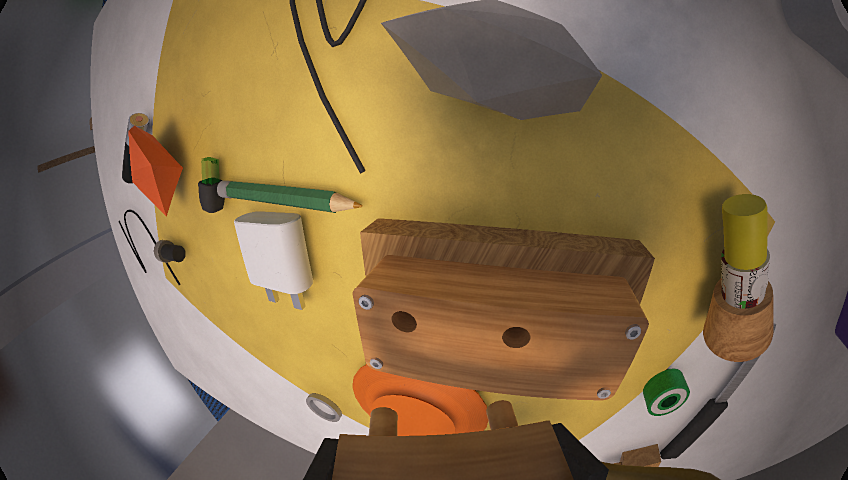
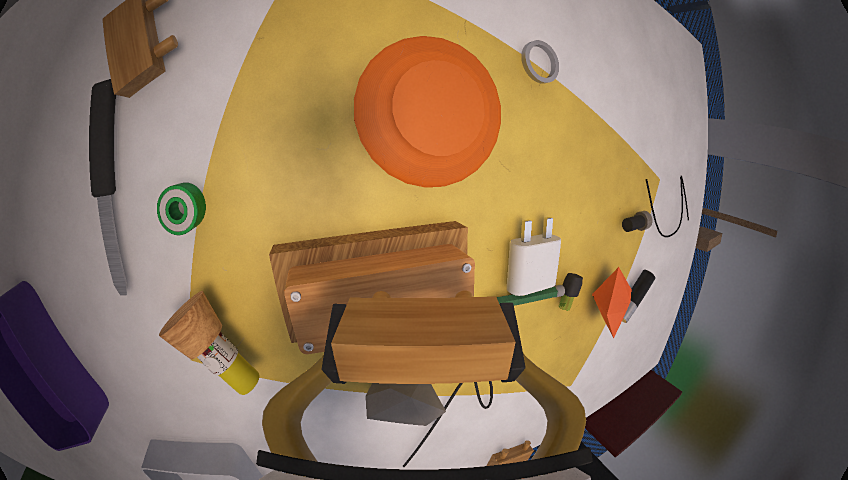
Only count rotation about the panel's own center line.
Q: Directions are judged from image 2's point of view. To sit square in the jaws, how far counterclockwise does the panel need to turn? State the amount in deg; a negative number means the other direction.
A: 0
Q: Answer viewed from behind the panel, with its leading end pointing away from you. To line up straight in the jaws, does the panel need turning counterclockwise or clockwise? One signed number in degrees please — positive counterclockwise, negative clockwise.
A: 0
